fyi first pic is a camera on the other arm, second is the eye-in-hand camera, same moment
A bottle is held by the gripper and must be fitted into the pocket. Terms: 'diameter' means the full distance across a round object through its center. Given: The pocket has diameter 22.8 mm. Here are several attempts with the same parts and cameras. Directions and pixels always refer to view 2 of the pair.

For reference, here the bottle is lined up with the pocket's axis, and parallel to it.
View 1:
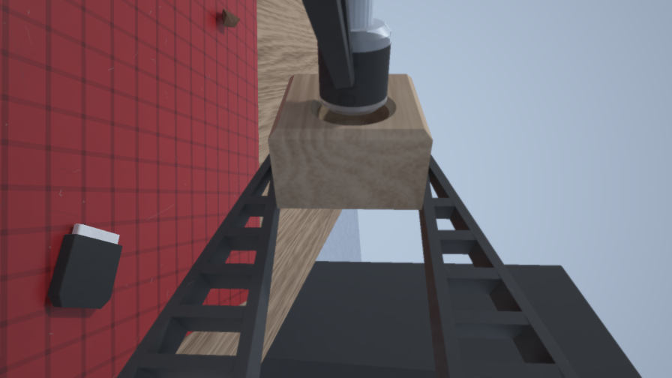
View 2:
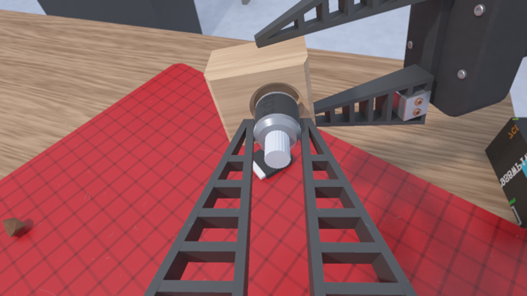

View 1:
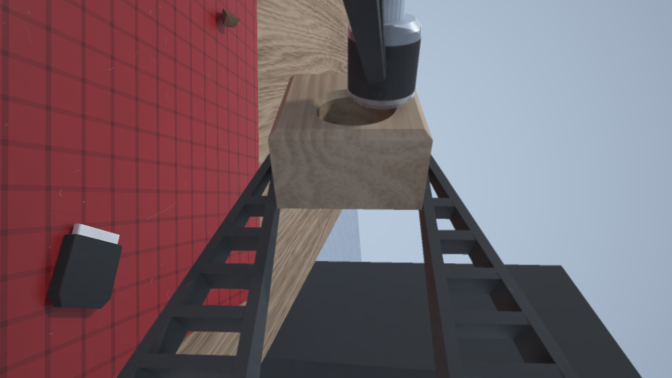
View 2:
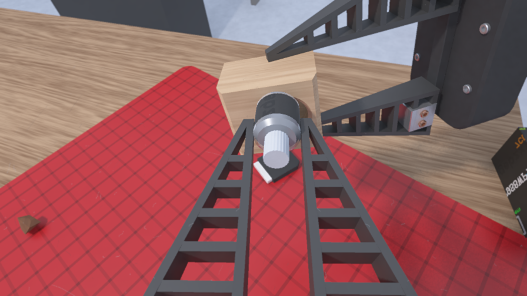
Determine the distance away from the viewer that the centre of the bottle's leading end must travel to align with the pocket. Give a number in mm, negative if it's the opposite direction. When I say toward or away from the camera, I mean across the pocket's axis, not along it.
8

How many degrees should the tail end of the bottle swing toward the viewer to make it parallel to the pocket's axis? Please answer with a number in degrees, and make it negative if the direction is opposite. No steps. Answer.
0.0

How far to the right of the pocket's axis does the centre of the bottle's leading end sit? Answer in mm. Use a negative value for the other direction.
-4

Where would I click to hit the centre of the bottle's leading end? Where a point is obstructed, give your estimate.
(277, 107)

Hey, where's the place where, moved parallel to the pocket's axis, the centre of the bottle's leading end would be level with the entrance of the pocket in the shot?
(277, 105)

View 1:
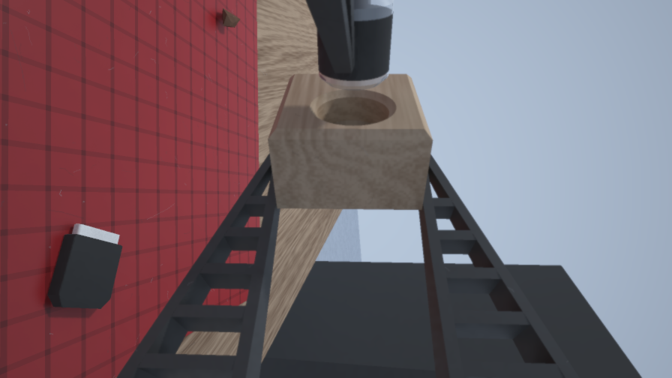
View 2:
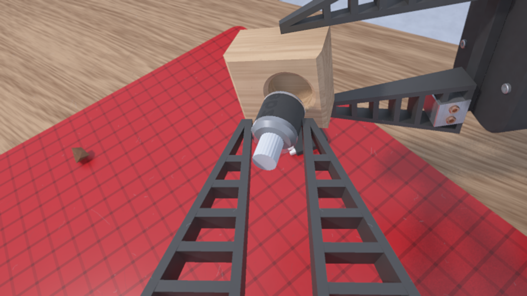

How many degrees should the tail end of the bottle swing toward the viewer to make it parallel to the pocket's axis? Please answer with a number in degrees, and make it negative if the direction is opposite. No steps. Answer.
-0.1

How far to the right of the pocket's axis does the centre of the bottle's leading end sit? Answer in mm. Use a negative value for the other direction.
0

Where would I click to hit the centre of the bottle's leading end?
(285, 105)

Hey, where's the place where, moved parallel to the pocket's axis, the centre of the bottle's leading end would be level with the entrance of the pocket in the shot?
(289, 95)

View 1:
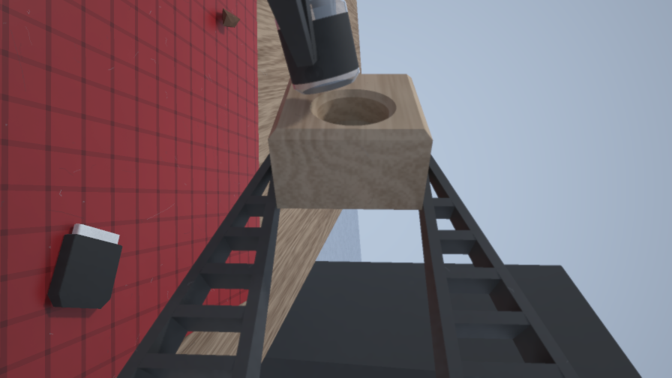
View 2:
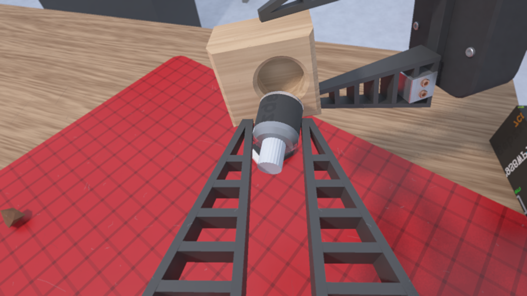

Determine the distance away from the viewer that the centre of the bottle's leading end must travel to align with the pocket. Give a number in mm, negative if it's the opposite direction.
-8

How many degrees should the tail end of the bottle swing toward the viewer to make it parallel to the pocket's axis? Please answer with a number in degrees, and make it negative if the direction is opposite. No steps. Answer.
14.8

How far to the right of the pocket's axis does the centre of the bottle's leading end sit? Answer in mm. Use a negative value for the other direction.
0

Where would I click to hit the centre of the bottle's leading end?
(282, 103)

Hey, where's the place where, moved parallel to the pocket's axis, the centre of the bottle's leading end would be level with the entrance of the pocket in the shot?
(281, 96)

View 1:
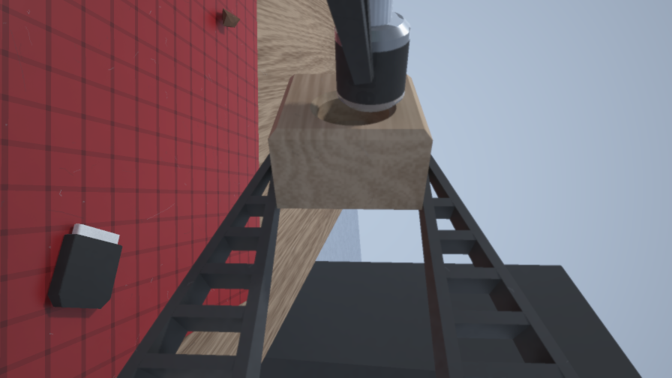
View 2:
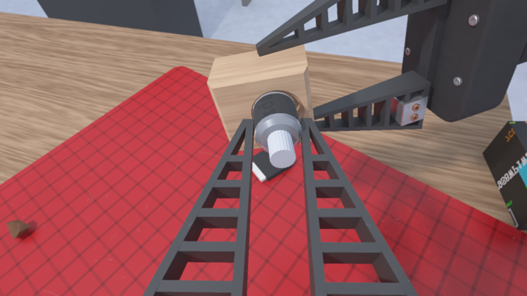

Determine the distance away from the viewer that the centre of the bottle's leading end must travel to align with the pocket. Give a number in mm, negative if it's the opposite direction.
5

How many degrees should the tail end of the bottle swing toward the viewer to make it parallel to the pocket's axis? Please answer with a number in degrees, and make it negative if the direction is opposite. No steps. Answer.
-0.1

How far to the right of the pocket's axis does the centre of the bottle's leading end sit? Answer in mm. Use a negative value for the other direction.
-2

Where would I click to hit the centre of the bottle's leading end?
(273, 107)

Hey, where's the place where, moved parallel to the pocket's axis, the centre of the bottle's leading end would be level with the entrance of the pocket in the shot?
(273, 105)
